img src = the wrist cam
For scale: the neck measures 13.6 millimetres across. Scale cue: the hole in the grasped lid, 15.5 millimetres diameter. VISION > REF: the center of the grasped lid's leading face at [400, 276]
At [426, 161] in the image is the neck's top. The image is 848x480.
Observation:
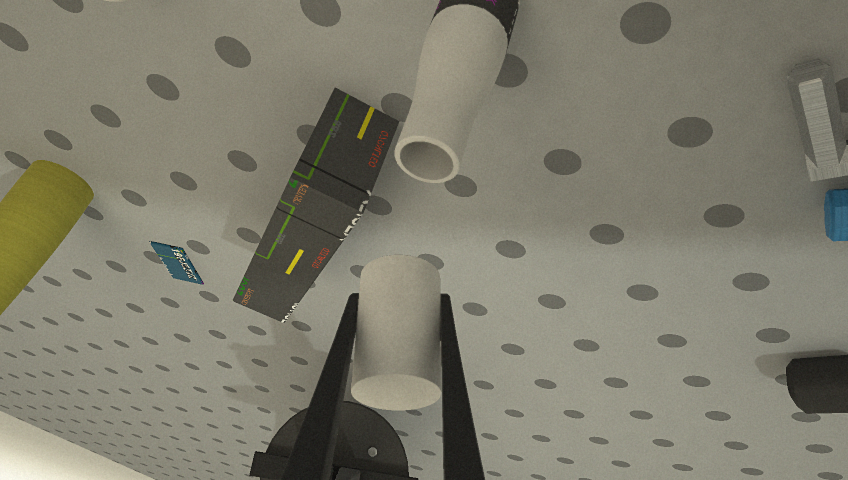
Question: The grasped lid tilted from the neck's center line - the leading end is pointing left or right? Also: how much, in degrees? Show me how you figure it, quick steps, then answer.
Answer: Leading end at [400, 276]
20 mm back along its center line: [397, 357]
If it were straight, that would be at [374, 355]
The difference has a component of 21.9 px right
At about 4.78 px/mm, that's 21.9 / 4.78 = 4.6 mm
Its back end leans asin(4.6 / 20) = 13° that way, so its leading end points left
So: Left, 13 degrees
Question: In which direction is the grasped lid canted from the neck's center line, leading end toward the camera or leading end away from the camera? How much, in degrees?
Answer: Away, 5 degrees
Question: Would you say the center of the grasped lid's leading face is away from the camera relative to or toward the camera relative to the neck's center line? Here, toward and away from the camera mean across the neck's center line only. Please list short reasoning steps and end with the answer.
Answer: Leading end at [400, 276], neck at [426, 161]
Gap along the axis ≈ 11.4 mm
Pushed straight on, it lands at [413, 237]
Its miss has a component of 75.5 px away from the camera
Scale that way ≈ 2.72 px/mm
Offset = 75.5 / 2.72 = 27.8 mm
So: Away
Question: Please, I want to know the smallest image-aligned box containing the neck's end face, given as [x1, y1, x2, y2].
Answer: [394, 136, 459, 183]
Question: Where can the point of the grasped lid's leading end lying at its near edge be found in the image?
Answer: [407, 254]
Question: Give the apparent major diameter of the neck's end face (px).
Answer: 67 px
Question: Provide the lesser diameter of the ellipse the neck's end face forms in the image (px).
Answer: 44 px
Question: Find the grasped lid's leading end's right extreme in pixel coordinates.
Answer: [439, 281]
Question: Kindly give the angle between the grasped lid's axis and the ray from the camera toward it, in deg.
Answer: 57 degrees
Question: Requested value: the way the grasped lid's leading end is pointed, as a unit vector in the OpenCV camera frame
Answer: [0.00, -0.80, 0.60]
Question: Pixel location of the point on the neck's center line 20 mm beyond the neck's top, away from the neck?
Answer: [399, 240]
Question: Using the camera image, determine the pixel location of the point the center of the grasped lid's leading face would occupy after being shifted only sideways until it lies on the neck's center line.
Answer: [411, 204]
